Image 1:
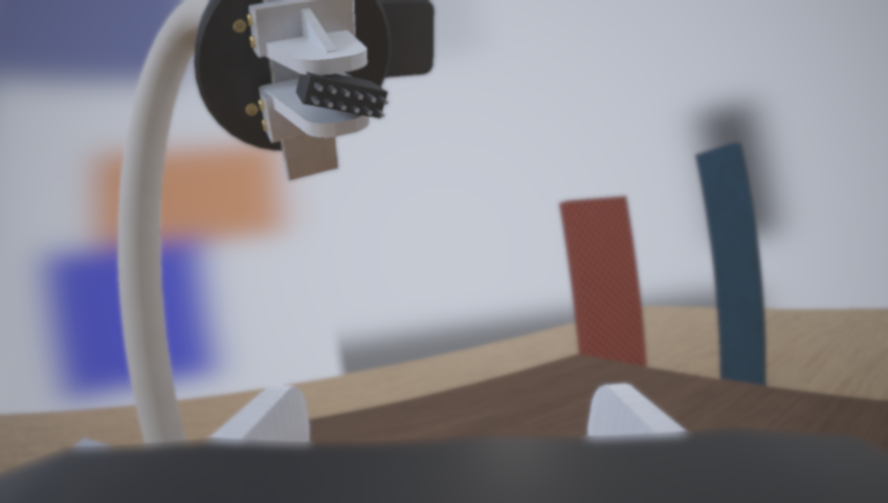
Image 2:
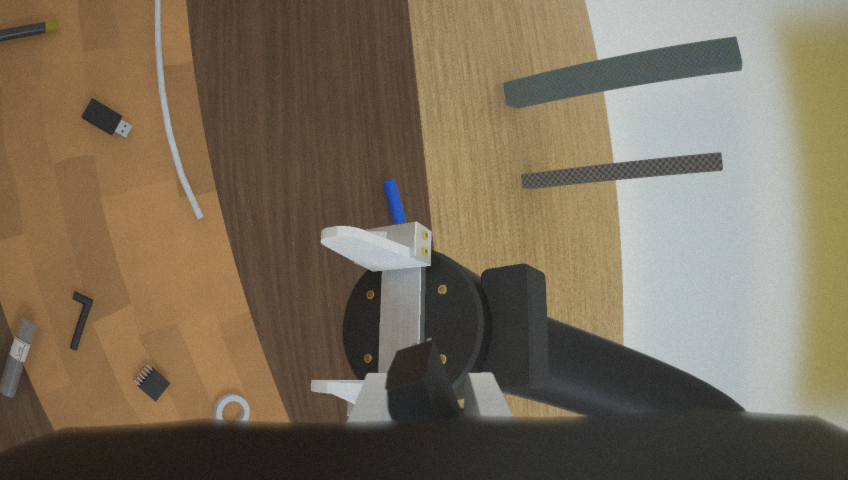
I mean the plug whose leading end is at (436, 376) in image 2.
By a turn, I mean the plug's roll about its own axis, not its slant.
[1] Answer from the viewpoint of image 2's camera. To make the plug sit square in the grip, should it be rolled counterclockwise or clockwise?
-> clockwise
